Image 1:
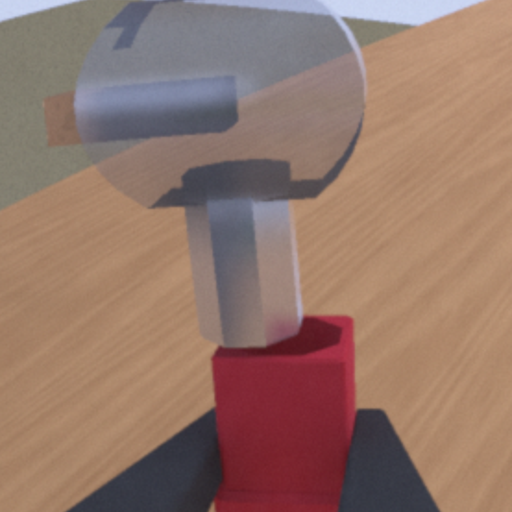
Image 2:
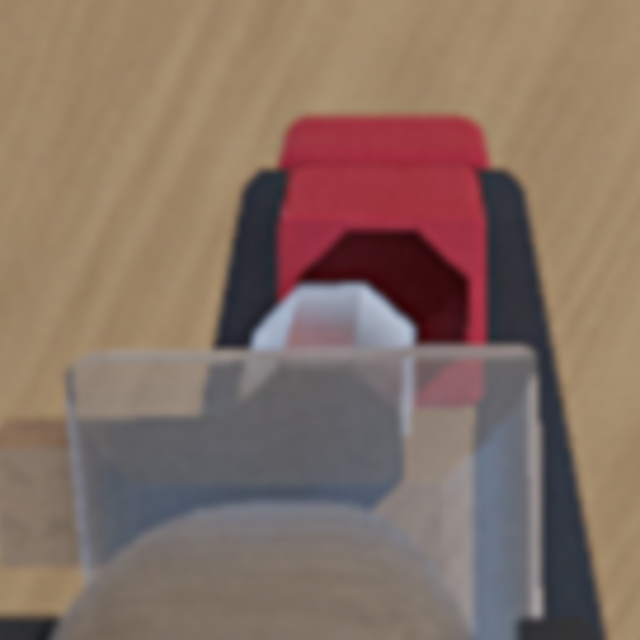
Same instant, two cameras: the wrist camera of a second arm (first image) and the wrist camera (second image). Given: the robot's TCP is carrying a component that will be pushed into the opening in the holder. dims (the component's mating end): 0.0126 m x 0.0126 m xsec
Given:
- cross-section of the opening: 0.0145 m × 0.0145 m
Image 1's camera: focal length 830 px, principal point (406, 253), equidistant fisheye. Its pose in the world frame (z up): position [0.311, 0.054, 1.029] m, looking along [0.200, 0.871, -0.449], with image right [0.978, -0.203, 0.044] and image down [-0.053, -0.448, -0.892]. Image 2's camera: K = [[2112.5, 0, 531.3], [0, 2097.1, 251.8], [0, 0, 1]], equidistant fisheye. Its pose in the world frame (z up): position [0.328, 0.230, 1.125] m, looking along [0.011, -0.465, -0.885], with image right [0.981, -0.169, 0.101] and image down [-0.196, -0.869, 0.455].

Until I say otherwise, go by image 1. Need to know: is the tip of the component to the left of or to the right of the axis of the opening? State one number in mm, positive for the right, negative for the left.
-4.3
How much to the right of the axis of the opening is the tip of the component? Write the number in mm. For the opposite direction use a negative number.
-4.3
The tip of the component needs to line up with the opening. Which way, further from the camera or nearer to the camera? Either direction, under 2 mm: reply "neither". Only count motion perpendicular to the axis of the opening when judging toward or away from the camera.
further
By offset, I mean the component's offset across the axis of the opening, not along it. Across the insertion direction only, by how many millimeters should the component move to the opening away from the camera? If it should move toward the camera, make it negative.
+2.4 mm
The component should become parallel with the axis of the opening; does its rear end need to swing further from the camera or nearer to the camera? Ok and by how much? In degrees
further, 1 degree
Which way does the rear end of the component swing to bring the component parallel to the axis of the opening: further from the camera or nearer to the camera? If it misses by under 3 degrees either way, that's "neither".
neither
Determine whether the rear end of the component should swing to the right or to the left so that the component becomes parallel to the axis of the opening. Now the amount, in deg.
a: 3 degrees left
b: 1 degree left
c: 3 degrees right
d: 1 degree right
c
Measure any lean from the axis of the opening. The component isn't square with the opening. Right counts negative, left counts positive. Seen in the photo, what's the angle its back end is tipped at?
3°
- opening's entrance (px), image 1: (286, 335)
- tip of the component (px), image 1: (252, 329)
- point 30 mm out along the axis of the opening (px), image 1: (277, 104)
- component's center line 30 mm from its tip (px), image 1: (229, 92)
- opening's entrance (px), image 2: (382, 313)
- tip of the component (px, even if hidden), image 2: (336, 355)
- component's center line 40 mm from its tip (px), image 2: (293, 557)
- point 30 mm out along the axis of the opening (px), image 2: (380, 436)
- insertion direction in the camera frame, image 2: [-0.06, -0.26, 0.96]
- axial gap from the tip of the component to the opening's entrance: 2.0 mm
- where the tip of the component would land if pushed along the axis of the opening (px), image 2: (336, 348)
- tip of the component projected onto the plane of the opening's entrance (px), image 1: (253, 343)
